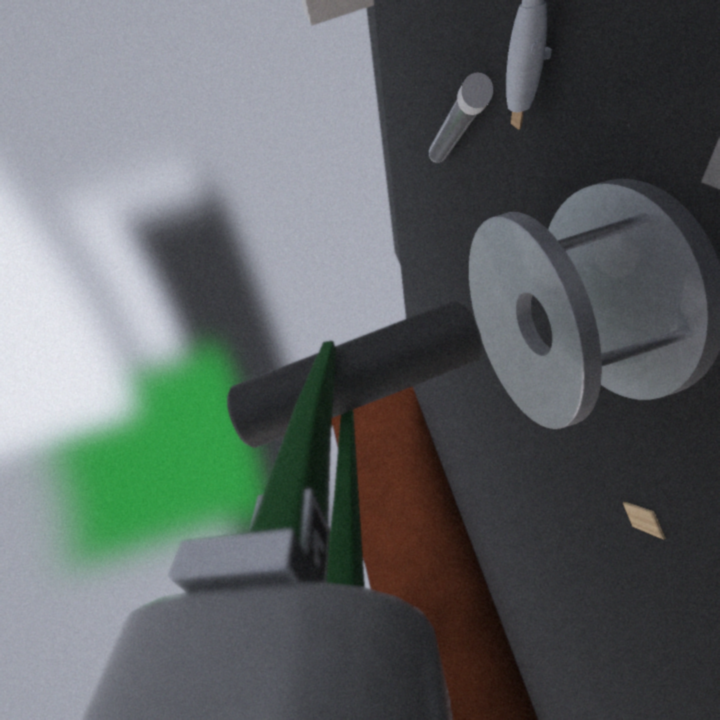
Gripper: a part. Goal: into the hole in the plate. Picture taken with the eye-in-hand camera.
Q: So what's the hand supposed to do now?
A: Tilt the part's tail end 3.8° up in the image and 2.2° away from the camera, pivoting on its tip. Shift the part 6.6 mm down in the image and 1.5 mm towards the camera. Then push it straight in.
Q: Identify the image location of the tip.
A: (468, 329)
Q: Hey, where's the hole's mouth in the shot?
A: (532, 324)
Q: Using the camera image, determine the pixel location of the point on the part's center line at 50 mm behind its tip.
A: (365, 369)
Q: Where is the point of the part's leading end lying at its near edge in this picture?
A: (477, 325)
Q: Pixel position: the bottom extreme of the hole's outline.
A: (543, 355)
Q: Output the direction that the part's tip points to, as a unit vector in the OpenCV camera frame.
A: [0.93, -0.36, 0.02]
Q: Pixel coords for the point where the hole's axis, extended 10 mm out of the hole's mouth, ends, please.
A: (511, 331)
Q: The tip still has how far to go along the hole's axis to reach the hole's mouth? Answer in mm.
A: 27.4 mm
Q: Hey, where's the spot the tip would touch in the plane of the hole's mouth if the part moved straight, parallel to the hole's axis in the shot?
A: (526, 310)
